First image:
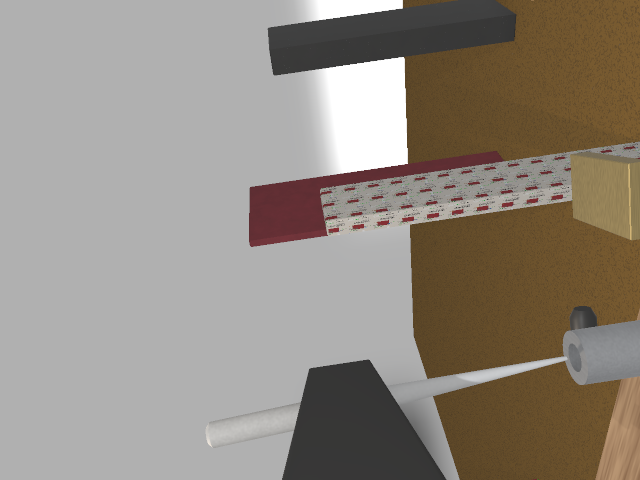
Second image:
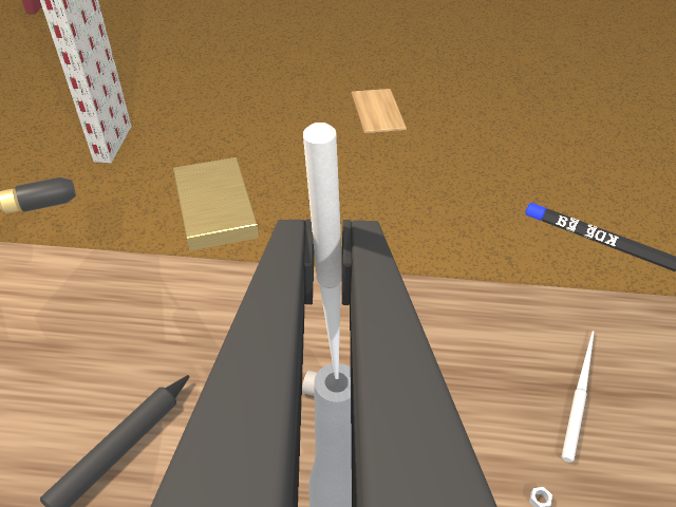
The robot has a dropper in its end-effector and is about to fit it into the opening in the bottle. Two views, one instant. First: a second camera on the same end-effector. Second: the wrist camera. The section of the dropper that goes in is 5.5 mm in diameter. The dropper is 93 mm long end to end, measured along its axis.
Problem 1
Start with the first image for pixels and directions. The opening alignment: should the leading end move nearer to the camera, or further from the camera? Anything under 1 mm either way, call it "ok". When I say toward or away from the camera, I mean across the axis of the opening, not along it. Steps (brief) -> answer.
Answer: The first image: leading end at x=566, y=358, opening at x=574, y=357
The second image: leading end at x=336, y=377, opening at x=336, y=382
Let g be the gap along the axis, d the offset away from the first image's camera, and s the offset downward in the first image
s ≈ -0.2 mm
In the first image it looks 2.0 mm out along the axis: 0.93 g + 0.37 d = 2.0
In the second image it looks 0.0 mm across the axis (right is positive): -0.72 d - 0.7 s = 0.0
Solving: g = 2.1 mm, d = 0.2 mm
Answer: ok

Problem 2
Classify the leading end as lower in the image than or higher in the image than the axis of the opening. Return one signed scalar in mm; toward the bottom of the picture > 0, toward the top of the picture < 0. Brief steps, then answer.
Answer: Leading end at x=566, y=358, opening at x=574, y=357
Gap along the axis ≈ 2.0 mm
Pushed straight in, it lands at x=574, y=356
Its miss has a component of 0.9 px toward the top of the picture
Scale that way ≈ 4.08 px/mm
Offset = 0.9 / 4.08 = 0.2 mm
Answer: -0.2

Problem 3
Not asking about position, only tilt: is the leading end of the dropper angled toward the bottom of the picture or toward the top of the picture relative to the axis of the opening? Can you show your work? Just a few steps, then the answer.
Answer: Leading end at x=566, y=358
50 mm back along its center line: x=374, y=399
If it were straight, that would be at x=372, y=387
The difference has a component of 12.5 px toward the bottom of the picture
At about 4.08 px/mm, that's 12.5 / 4.08 = 3.1 mm
Its tail end leans asin(3.1 / 50) = 4° that way, so its leading end points toward the top of the picture
Answer: up
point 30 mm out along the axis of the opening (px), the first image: x=458, y=375
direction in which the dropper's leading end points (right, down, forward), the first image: [0.98, -0.21, 0.01]
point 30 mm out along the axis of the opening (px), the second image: x=338, y=322
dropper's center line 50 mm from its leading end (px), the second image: x=329, y=272
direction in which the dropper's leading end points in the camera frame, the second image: [0.03, 0.67, 0.75]
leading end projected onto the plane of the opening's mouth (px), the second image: x=336, y=381
